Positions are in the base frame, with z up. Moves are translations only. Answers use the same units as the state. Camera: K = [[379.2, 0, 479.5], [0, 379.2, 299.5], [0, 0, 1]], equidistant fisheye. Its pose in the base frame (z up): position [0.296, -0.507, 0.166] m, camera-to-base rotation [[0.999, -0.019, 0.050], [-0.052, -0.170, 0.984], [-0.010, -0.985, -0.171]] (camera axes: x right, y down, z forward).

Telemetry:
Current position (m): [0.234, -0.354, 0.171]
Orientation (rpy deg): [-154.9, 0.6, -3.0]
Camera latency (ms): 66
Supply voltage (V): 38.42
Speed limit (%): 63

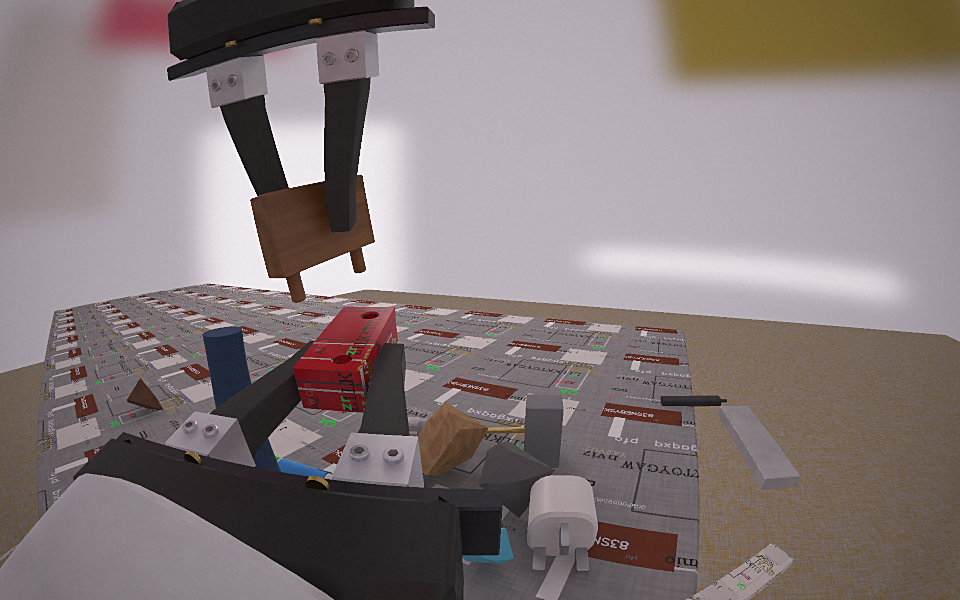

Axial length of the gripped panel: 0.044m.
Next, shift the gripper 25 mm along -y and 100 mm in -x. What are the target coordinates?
[0.134, -0.379, 0.171]

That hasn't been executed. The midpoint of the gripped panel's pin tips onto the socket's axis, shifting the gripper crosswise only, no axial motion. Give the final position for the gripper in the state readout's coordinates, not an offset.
[0.250, -0.378, 0.166]
